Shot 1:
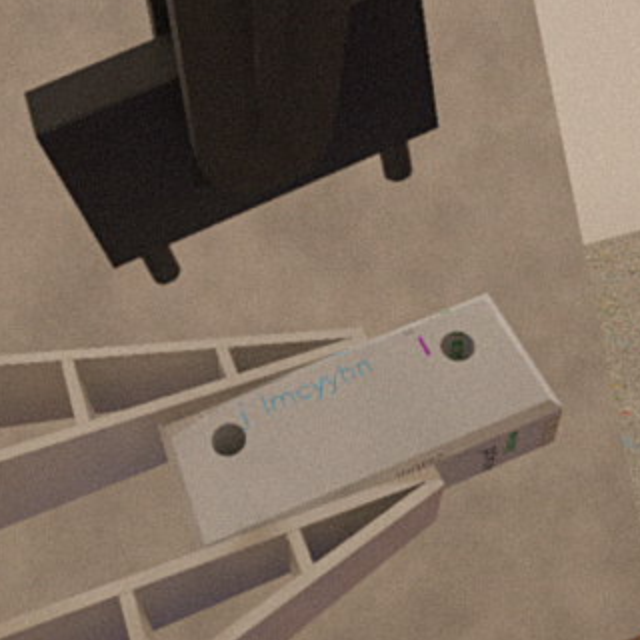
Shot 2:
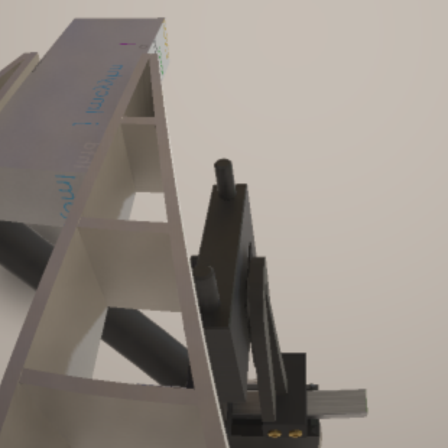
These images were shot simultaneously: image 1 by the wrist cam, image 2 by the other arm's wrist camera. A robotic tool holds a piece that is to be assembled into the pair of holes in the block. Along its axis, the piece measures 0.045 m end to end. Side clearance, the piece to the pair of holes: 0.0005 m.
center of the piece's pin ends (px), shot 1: (284, 223)
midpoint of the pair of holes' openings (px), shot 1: (345, 391)
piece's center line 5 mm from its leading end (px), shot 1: (278, 205)
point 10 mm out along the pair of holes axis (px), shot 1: (341, 365)
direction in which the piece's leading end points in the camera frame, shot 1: [0.22, 0.65, 0.73]
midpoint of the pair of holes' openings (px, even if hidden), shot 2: (108, 134)
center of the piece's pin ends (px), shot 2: (213, 210)
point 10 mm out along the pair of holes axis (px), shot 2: (114, 166)
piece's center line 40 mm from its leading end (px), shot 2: (231, 312)
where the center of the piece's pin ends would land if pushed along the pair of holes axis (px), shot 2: (205, 137)
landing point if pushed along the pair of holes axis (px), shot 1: (297, 293)

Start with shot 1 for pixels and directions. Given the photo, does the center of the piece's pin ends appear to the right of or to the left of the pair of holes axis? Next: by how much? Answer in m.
left, 0.0061 m

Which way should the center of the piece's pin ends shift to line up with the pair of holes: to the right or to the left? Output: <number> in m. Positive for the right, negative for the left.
0.0061

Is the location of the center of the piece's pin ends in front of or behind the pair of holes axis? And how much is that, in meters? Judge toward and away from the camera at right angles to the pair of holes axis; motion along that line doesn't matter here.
behind, 0.0237 m

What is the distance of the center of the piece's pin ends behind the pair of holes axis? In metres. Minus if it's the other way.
0.0237

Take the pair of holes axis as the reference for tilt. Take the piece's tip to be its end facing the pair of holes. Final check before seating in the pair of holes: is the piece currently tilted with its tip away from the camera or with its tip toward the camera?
It is tilted with its tip 2° toward the camera.

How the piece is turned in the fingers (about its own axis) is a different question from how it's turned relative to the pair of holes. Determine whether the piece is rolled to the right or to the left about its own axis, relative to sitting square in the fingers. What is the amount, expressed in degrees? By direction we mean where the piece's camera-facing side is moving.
0°

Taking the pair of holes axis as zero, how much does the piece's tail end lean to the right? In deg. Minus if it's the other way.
-6

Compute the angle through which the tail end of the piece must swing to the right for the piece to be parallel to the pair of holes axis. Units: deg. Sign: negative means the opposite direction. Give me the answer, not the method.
6

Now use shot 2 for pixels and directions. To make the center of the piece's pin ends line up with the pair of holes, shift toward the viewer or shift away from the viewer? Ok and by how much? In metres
away, 0.0069 m

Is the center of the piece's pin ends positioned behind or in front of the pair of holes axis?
in front
